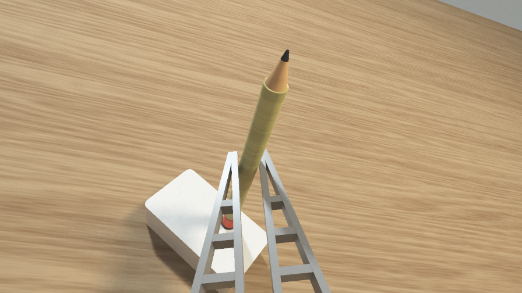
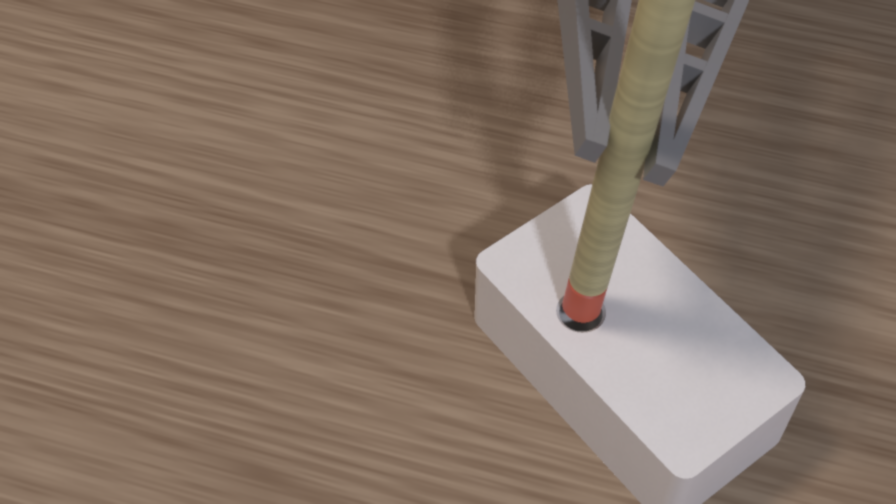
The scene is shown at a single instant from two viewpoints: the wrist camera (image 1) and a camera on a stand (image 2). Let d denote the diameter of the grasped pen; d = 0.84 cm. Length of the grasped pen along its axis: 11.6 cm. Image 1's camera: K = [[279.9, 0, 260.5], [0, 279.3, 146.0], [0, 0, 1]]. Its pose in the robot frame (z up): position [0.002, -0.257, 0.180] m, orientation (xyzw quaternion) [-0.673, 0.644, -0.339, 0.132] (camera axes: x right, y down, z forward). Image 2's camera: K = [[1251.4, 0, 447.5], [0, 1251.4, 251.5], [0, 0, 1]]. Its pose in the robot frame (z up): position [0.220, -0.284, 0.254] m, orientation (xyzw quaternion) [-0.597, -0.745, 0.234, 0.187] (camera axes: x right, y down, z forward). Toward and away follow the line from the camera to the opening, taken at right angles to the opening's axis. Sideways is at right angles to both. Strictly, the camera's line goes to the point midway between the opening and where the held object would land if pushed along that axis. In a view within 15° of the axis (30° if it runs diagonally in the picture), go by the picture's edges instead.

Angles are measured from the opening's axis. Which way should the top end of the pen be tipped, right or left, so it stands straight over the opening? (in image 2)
It should be tipped left.

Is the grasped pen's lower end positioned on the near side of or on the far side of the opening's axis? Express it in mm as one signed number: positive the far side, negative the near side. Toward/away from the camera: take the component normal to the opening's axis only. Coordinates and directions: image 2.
0.5

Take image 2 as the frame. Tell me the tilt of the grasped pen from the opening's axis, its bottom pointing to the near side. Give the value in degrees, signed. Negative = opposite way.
0

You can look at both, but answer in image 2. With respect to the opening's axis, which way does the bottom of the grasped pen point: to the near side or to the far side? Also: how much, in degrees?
0 degrees

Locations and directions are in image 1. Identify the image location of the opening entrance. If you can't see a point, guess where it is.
(228, 221)

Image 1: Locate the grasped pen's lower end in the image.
(229, 222)

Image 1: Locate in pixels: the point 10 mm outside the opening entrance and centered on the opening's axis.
(232, 214)

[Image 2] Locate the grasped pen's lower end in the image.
(581, 308)

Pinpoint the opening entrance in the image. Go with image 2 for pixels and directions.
(581, 311)

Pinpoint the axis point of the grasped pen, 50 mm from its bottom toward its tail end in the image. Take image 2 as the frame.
(620, 166)

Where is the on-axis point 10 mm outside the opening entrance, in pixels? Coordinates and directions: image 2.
(585, 286)

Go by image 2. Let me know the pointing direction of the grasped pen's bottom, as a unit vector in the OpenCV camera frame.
[-0.06, 0.56, 0.83]

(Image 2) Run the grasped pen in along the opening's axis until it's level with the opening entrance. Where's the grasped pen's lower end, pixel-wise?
(580, 309)

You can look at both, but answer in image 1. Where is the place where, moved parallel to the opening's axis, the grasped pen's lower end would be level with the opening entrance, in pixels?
(229, 222)

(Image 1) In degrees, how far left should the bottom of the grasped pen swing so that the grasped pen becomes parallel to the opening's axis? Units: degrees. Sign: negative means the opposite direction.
3

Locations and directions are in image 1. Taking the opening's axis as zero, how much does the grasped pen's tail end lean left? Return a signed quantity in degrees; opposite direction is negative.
3
